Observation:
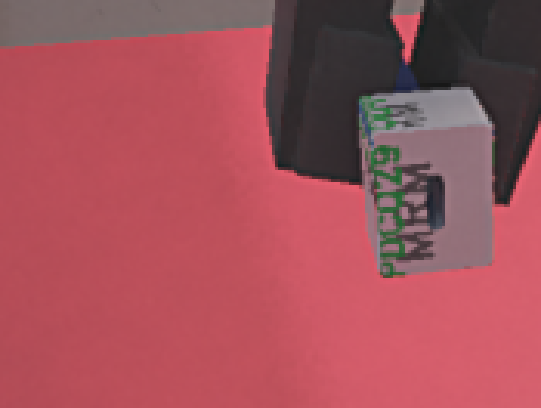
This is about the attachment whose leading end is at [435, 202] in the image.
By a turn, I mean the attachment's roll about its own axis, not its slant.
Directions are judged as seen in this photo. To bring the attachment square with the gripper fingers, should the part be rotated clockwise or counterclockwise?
clockwise

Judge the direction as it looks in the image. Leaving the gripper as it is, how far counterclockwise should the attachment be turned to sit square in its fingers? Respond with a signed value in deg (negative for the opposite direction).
-16

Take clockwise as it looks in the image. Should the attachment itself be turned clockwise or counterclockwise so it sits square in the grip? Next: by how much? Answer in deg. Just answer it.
clockwise, 16°

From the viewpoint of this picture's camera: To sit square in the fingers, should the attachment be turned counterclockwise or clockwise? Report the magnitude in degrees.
clockwise, 16°
